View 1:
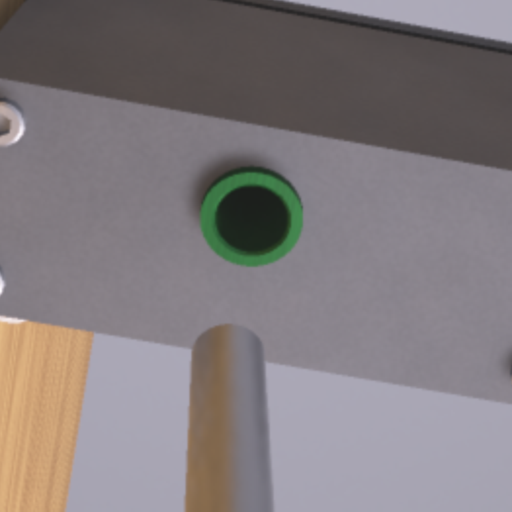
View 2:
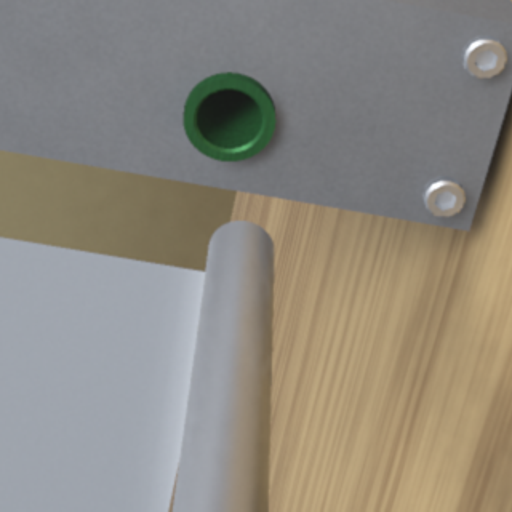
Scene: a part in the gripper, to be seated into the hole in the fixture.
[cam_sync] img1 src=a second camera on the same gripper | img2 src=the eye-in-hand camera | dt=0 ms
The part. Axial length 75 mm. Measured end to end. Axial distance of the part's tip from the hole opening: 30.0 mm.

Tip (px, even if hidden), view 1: [228, 351]
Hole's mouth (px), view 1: [251, 220]
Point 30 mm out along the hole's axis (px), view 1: [245, 352]
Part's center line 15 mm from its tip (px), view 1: [229, 451]
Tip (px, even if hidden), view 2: [241, 246]
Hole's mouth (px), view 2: [229, 120]
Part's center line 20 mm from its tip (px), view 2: [232, 366]
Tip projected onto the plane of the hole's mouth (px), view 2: [241, 121]
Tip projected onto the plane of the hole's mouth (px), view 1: [237, 219]
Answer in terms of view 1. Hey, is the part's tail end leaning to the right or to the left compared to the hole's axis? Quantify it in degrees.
3 degrees right
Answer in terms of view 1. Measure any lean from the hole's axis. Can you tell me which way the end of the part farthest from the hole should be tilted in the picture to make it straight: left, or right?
Left
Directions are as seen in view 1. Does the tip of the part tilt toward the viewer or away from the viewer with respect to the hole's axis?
Toward
